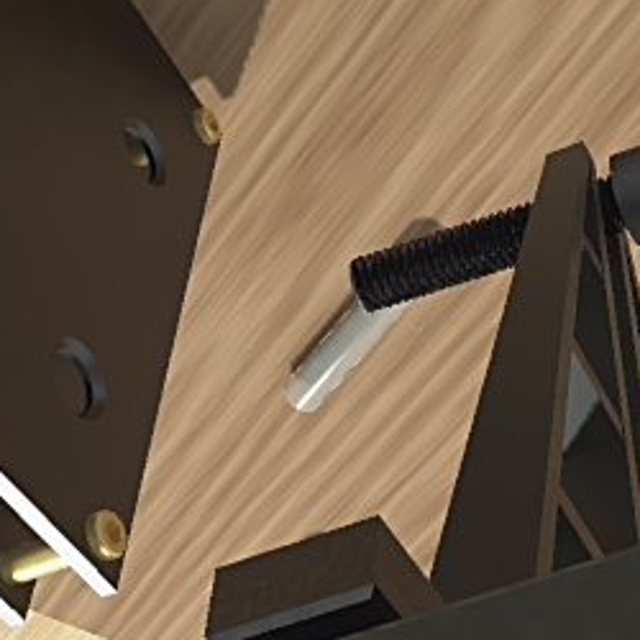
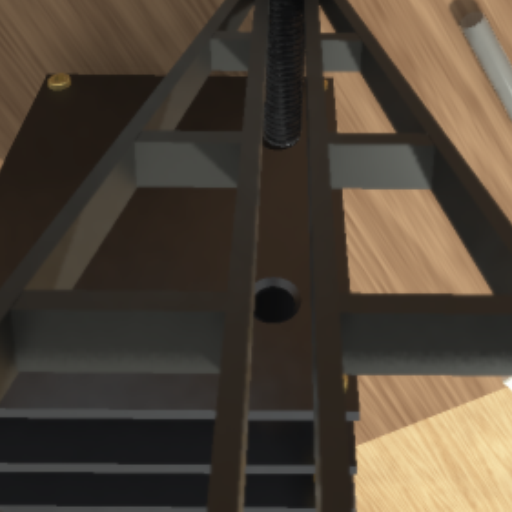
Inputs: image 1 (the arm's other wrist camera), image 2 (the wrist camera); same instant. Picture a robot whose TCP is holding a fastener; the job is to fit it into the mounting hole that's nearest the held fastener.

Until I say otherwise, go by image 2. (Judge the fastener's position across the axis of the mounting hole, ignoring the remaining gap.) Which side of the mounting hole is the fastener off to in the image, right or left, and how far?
Right, 1.5 mm

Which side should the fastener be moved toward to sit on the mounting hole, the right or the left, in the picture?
left

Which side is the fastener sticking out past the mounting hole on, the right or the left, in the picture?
right

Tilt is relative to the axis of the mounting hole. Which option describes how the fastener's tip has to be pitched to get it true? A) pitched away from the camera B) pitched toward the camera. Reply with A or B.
B

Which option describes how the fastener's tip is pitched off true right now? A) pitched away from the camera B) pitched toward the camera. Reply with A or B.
A
